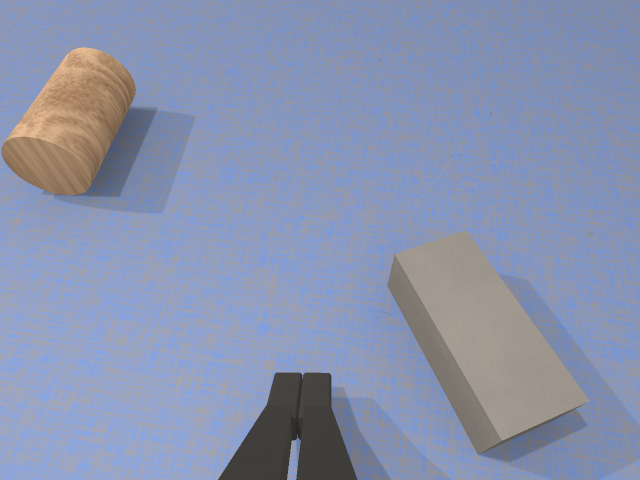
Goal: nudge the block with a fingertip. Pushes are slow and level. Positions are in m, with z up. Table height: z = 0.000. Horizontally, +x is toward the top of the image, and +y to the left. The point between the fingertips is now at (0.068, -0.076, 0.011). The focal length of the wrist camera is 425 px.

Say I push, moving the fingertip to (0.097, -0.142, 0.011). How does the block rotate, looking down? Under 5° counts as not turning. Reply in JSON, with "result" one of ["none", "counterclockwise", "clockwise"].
{"result": "clockwise"}

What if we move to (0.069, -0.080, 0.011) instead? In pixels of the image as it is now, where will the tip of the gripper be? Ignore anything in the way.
(314, 379)
